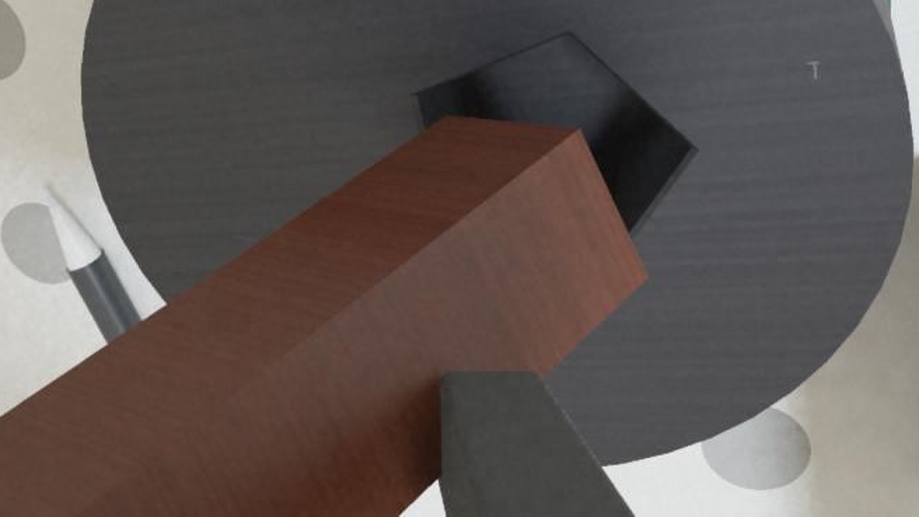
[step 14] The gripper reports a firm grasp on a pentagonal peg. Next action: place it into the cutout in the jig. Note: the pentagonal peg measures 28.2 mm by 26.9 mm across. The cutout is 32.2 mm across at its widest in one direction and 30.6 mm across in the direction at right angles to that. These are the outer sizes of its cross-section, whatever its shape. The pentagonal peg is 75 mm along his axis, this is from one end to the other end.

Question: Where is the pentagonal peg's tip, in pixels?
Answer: (529, 220)
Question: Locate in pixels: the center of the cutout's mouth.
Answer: (544, 160)
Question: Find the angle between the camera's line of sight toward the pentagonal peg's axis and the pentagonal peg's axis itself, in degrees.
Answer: 45°
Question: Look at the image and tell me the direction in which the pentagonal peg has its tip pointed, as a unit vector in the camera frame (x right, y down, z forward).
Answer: [0.66, -0.41, 0.63]
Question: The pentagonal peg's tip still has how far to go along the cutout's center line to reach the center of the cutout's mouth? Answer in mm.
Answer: 12.5 mm
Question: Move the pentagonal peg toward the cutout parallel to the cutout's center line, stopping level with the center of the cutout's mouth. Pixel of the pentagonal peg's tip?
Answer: (542, 158)
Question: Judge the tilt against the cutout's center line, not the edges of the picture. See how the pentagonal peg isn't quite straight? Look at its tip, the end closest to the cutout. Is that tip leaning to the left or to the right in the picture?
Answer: Right
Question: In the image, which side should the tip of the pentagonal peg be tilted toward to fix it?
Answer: Left
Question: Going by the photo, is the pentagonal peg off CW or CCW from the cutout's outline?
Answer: It's off 15° CW.
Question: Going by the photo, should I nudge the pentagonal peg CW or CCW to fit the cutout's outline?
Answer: Nudge it 15° CCW.
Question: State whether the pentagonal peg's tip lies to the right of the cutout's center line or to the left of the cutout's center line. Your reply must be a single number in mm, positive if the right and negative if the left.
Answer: -0.3
